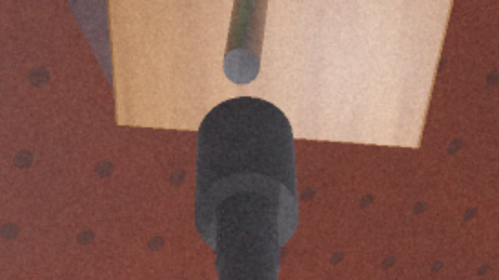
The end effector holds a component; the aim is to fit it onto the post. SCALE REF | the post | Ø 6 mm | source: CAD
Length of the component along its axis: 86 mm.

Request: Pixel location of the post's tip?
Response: [241, 66]
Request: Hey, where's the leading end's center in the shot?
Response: [244, 140]
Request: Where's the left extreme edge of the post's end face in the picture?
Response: [222, 63]
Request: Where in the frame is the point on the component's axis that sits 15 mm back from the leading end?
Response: [246, 202]
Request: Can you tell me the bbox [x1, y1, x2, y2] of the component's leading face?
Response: [197, 95, 293, 180]
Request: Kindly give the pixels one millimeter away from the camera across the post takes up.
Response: 6.1
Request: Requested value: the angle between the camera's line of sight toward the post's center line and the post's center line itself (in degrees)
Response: 29
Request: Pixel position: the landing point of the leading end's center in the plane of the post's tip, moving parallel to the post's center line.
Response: [250, 95]
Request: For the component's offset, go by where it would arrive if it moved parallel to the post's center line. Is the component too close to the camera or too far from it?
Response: Too far
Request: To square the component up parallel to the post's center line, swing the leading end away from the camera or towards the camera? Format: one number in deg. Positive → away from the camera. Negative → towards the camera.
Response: 1
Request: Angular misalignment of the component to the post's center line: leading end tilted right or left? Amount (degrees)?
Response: 5° left
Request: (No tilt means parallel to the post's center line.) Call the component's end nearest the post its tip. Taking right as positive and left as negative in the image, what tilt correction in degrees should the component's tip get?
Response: 5°
